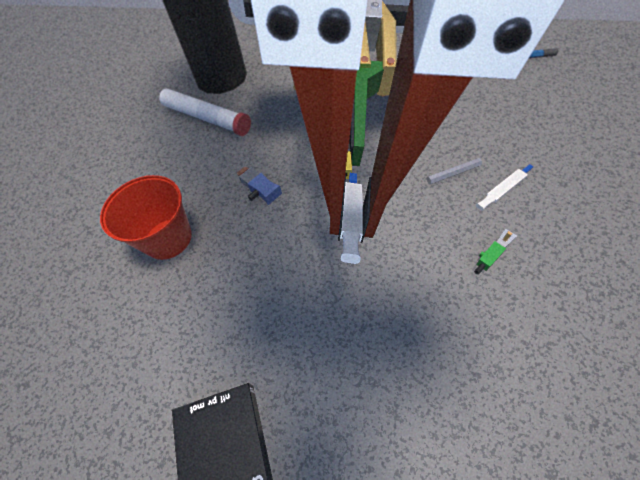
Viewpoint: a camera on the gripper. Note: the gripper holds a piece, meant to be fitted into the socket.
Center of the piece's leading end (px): (353, 175)
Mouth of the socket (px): (343, 174)
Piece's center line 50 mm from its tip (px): (351, 235)
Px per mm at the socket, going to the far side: 1.4
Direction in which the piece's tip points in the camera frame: [0.10, -0.62, 0.78]

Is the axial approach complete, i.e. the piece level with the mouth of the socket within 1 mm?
Yes
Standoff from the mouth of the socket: 1 mm
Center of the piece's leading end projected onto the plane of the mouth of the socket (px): (352, 174)
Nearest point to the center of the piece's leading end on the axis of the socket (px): (343, 175)
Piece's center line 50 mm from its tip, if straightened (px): (361, 261)

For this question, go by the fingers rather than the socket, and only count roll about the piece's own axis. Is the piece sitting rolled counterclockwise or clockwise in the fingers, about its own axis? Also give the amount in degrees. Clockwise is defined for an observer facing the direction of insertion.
Hard to tell from this view: somewhere between 30° clockwise and 17° counterclockwise. I'd look again from closer, or from another side.

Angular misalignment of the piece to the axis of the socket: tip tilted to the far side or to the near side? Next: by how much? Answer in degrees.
Far side, 20°

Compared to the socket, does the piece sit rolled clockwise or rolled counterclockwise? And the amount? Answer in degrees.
Can't tell exactly from this view: somewhere between 39° clockwise and 8° counterclockwise. A closer look or another angle would help.

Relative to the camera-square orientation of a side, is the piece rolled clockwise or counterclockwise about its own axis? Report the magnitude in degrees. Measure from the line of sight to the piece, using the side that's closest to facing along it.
Hard to tell from this view: probably between 31° clockwise and 16° counterclockwise. I'd look again from closer, or from another side.

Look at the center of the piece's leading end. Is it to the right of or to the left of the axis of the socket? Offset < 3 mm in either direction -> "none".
Right

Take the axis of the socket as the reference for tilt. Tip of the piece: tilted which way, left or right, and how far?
4° to the right
